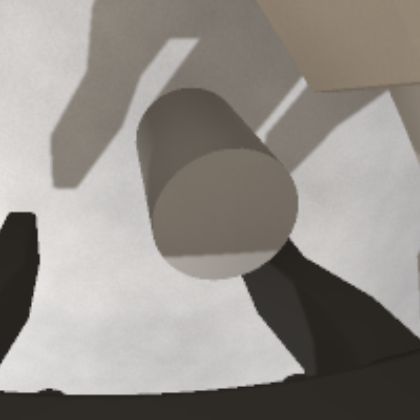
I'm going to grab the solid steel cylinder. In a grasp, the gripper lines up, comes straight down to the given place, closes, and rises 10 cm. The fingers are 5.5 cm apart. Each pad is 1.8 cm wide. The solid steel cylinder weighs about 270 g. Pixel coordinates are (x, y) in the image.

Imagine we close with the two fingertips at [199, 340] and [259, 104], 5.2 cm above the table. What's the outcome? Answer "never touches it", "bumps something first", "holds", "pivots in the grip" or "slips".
never touches it
